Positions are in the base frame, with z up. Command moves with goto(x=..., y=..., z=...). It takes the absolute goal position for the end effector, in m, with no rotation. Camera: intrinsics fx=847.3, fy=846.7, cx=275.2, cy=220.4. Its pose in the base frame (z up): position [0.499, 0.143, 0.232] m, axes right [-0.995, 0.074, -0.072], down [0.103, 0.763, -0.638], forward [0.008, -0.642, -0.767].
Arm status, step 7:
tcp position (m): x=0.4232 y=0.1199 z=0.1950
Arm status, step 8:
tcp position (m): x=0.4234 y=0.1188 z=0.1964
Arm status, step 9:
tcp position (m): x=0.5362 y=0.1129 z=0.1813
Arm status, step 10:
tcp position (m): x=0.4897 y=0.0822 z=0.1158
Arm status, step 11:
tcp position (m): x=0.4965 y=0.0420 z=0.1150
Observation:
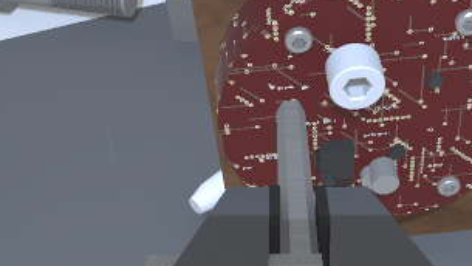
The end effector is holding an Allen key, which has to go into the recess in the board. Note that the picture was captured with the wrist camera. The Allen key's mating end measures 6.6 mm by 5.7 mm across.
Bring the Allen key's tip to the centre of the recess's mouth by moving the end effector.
goto(x=0.4796, y=0.0329, z=0.1114)
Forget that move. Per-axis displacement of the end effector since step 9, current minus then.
x=-0.0397 y=-0.0709 z=-0.0663
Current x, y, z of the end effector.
x=0.4965 y=0.0420 z=0.1150
